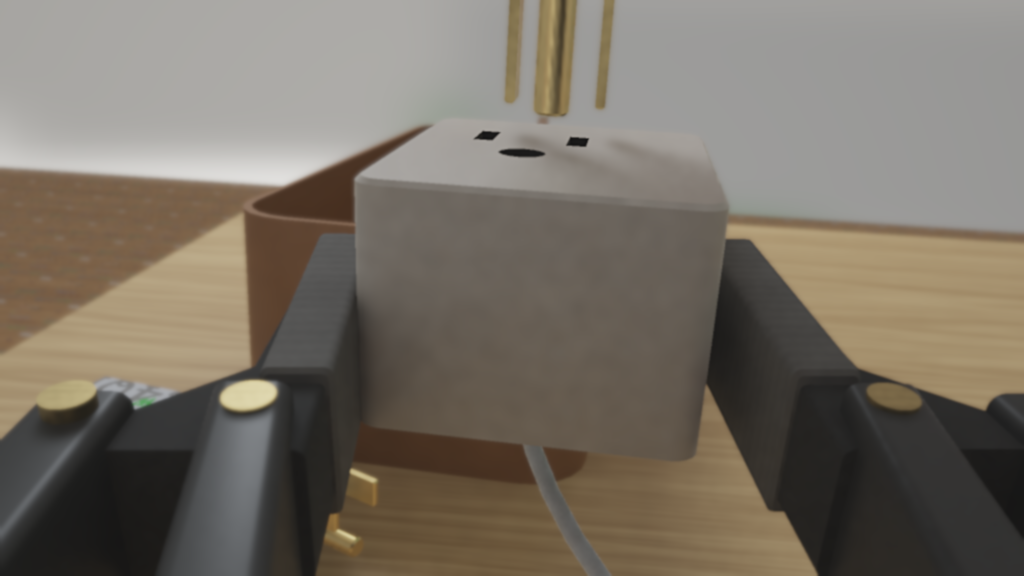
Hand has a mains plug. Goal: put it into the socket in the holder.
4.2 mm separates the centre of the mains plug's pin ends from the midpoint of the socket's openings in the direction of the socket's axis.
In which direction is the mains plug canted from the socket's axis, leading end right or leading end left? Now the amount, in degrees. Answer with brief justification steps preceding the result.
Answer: Leading end at x=553, y=108
10 mm back along its center line: x=558, y=33
If it were straight, that would be at x=557, y=33
The difference has a component of 0.6 px right
At about 7.49 px/mm, that's 0.6 / 7.49 = 0.1 mm
Its tail end leans asin(0.1 / 10) = 1° that way, so its leading end points left
Final answer: 1° left

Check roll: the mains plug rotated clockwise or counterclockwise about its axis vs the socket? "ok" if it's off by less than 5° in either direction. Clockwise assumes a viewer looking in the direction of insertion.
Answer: ok

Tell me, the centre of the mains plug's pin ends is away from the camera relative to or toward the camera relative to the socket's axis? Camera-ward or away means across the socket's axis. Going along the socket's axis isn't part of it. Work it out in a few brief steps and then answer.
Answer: Leading end at x=553, y=108, socket at x=527, y=144
Gap along the axis ≈ 4.2 mm
Pushed straight in, it lands at x=551, y=139
Its miss has a component of 6.6 px away from the camera
Scale that way ≈ 1.29 px/mm
Offset = 6.6 / 1.29 = 5.1 mm
Final answer: Away
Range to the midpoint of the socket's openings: 11.4 cm
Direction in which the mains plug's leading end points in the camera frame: [-0.05, 0.94, 0.34]
